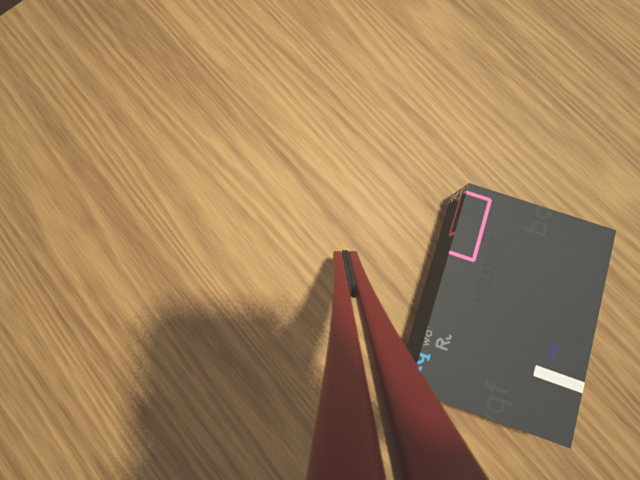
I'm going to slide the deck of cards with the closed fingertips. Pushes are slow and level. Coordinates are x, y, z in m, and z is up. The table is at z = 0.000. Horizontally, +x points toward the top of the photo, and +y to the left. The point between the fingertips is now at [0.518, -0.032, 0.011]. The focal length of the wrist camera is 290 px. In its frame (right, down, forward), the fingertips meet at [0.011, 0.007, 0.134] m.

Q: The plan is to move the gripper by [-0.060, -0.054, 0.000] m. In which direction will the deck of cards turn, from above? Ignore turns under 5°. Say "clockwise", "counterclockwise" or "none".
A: counterclockwise

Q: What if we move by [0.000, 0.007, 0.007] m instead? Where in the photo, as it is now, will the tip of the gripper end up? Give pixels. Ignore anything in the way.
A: [330, 254]

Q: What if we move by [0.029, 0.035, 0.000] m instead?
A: [271, 196]
